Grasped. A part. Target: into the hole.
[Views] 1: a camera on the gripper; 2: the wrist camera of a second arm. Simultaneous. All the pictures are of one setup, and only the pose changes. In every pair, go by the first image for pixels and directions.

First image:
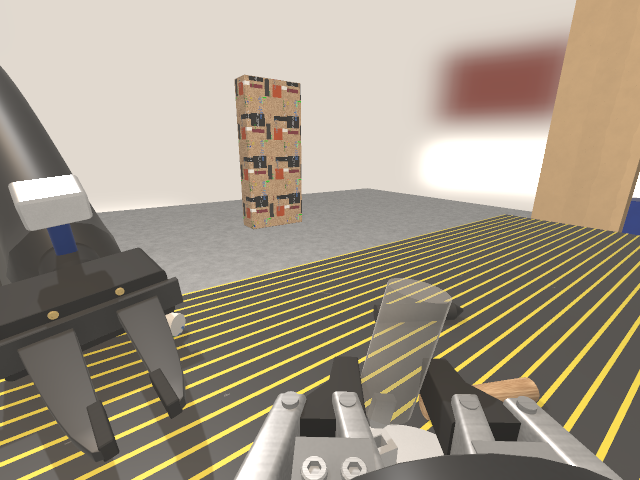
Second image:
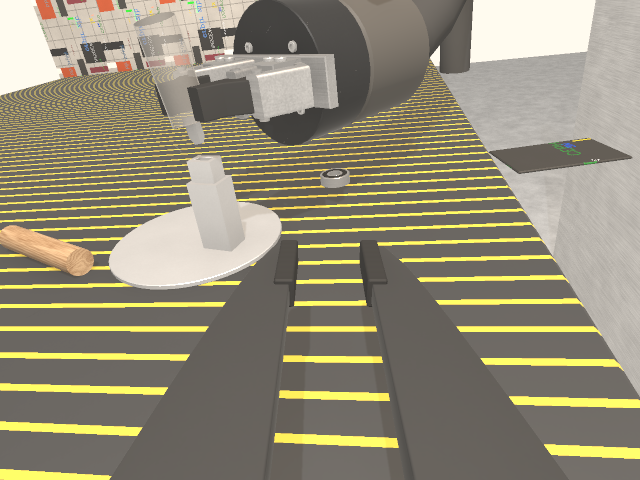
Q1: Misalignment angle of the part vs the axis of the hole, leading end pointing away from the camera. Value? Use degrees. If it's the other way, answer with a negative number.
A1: -3.7

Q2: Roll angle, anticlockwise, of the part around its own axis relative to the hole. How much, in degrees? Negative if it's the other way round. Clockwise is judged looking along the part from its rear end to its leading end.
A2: -14.6

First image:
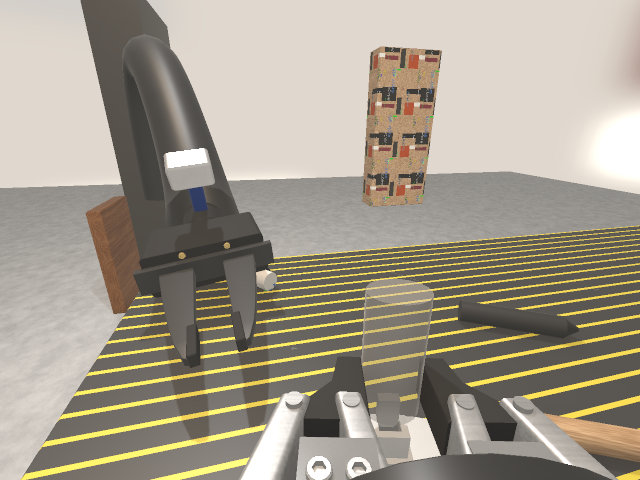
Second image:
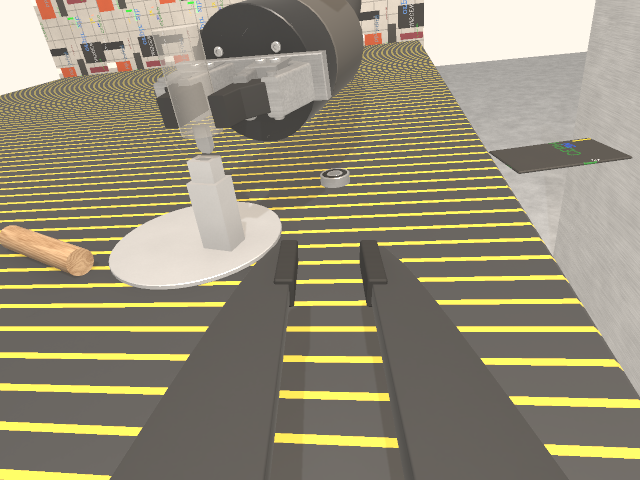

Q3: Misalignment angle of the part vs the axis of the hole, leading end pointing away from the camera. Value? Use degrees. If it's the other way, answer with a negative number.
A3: -2.0

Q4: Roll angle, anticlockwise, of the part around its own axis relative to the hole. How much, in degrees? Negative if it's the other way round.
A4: 0.7
